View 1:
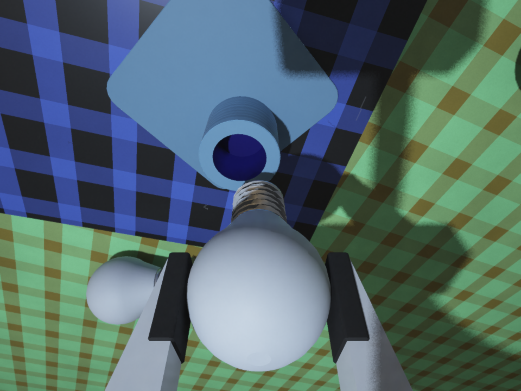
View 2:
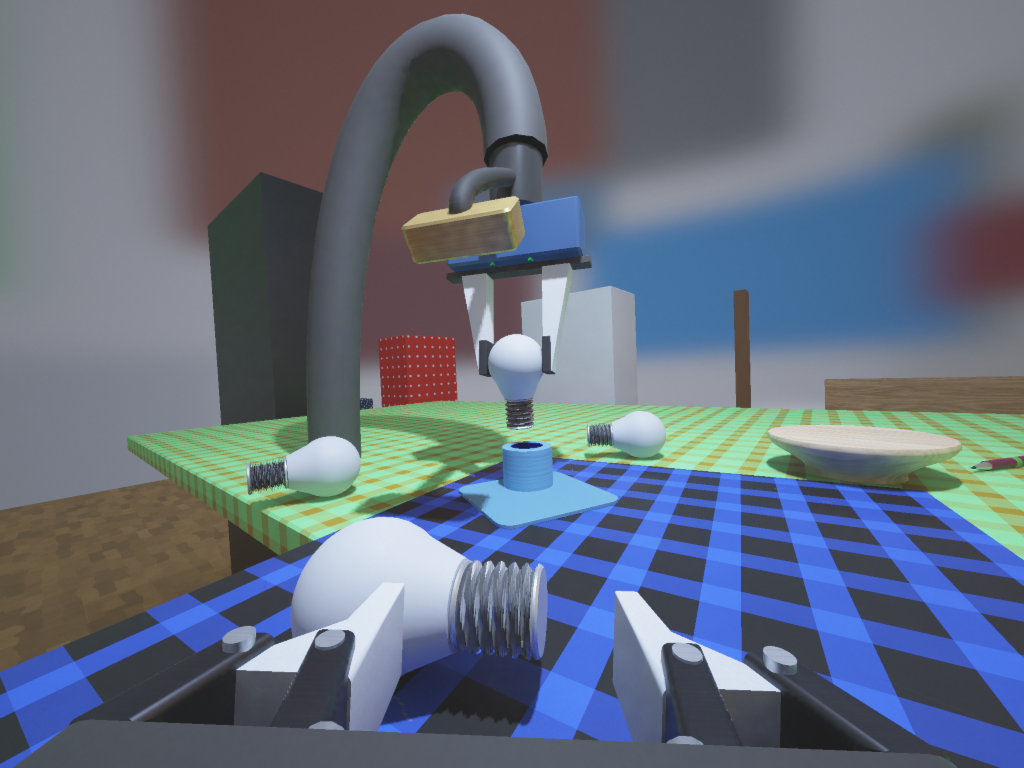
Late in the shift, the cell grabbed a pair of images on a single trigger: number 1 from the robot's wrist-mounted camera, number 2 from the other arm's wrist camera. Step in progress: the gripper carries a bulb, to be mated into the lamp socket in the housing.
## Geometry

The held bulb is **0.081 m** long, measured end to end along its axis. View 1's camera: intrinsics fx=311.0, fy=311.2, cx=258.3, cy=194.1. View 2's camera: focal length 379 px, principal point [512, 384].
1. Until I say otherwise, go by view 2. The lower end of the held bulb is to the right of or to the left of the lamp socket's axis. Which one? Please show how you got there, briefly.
Leading end at [520, 426], lamp socket at [526, 445]
Gap along the axis ≈ 13.2 mm
Pushed straight in, it lands at [521, 441]
Its miss has a component of 5.6 px to the left
Scale that way ≈ 1.16 px/mm
Offset = 5.6 / 1.16 = 4.8 mm
Answer: left
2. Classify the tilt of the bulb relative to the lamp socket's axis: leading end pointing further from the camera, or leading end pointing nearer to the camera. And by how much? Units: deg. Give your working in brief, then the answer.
If it were straight, the bulb would be seen about 82° from end-on
It's seen about 78° from end-on
Its tail end leans 82 - 78 = 4° nearer to the camera, so its leading end points further from the camera
Answer: further, 4 deg
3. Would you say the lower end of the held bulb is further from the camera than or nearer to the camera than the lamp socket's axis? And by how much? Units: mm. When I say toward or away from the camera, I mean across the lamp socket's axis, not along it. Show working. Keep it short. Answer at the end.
View 2: leading end at [520, 426], lamp socket at [526, 445]
View 1: leading end at [258, 200], lamp socket at [239, 158]
Let g be the gap along the axis, d the offset away from view 2's camera, and s the offset to the right in view 2
s ≈ -4.8 mm
In view 2 it looks 16.6 mm out along the axis: 0.98 g + 0.19 d = 16.6
In view 1 it looks 20.0 mm out along the axis: 0.5 g + 0.8 d + 0.33 s = 20.0
Solving: g = 13.3 mm, d = 18.7 mm
Answer: further, 18.7 mm
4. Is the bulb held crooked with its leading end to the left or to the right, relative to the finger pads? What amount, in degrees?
0 deg
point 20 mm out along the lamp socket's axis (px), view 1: [237, 181]
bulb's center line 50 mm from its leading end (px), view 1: [258, 276]
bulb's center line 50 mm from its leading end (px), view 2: [517, 370]
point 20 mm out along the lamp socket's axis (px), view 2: [525, 421]
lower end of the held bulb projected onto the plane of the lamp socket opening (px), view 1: [258, 185]
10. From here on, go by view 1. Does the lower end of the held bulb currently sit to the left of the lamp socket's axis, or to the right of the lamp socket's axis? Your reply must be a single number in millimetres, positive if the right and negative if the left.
10.5
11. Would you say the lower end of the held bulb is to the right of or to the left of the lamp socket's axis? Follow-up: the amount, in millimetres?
right, 10.5 mm
